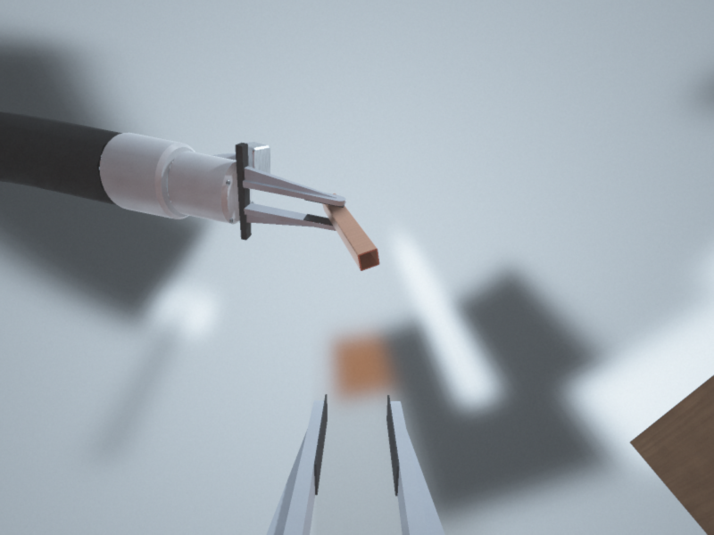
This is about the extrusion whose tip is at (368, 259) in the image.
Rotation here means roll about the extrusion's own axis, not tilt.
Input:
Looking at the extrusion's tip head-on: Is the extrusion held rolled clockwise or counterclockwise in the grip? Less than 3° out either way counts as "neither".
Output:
counterclockwise

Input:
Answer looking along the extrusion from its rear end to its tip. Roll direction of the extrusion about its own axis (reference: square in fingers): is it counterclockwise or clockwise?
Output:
clockwise
